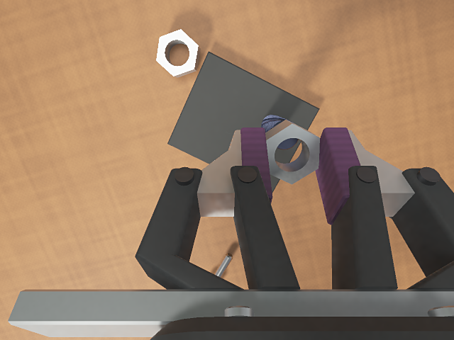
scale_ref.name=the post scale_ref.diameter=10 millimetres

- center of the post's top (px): x=284, y=135
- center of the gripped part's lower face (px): x=285, y=148
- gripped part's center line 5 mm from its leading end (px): x=289, y=152
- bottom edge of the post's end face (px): x=284, y=149
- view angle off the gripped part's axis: 18.7°
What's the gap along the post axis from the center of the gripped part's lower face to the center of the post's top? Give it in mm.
Can't tell exactly when looking along the axis: roughly 0 to 5 mm. A look from the side would settle it.
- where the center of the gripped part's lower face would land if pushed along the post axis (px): x=284, y=146
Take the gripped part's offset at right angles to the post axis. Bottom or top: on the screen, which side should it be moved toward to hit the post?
top
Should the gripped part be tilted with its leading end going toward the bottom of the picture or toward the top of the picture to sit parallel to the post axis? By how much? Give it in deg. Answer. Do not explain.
down, 4.6°
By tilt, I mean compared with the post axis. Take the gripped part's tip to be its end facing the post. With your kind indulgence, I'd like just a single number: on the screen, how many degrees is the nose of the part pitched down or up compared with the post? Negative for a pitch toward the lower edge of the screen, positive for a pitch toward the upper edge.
+4.6°
